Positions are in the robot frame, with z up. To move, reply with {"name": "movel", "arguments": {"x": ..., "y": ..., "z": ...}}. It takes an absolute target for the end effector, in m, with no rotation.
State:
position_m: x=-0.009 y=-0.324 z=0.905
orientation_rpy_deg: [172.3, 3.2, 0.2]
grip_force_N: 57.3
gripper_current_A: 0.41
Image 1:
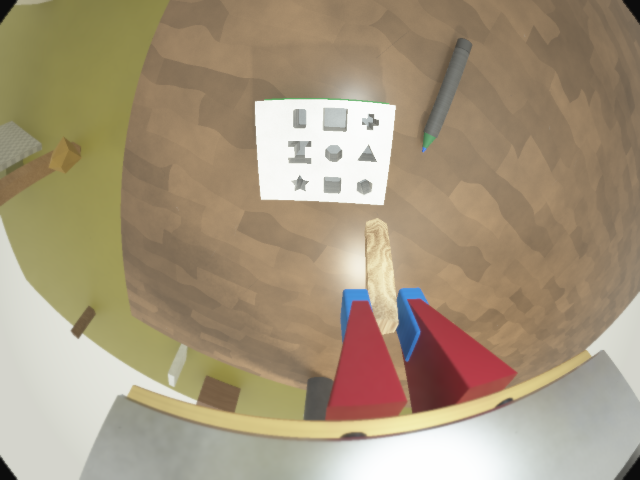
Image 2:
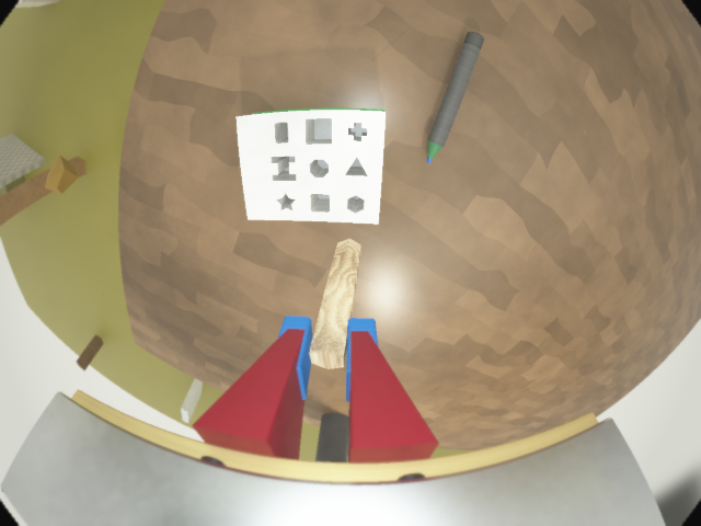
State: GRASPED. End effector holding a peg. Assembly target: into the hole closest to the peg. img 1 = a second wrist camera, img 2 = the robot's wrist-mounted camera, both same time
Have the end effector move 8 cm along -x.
{"name": "movel", "arguments": {"x": -0.089, "y": -0.324, "z": 0.905}}
